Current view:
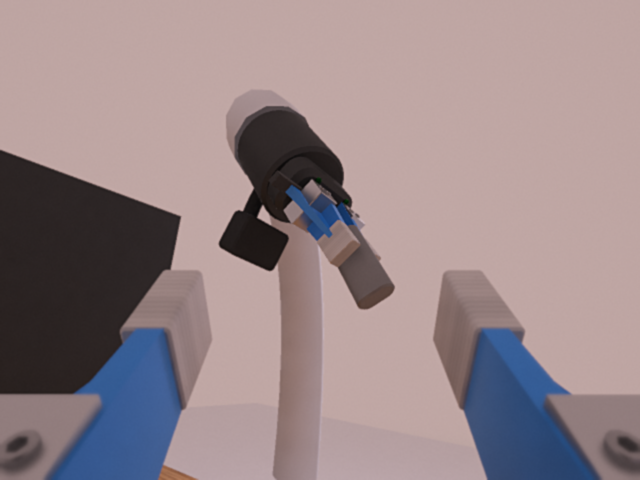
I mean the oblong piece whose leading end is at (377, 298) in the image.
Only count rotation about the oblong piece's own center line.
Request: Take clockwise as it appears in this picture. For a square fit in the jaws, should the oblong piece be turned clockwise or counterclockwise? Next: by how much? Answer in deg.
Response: 11.1° counterclockwise

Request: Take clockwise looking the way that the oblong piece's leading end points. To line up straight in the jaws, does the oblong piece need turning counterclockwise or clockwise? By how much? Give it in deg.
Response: 11.1° clockwise

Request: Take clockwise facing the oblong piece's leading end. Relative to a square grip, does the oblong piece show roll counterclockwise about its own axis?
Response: No

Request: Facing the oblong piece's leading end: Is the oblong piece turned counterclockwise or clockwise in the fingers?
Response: Clockwise
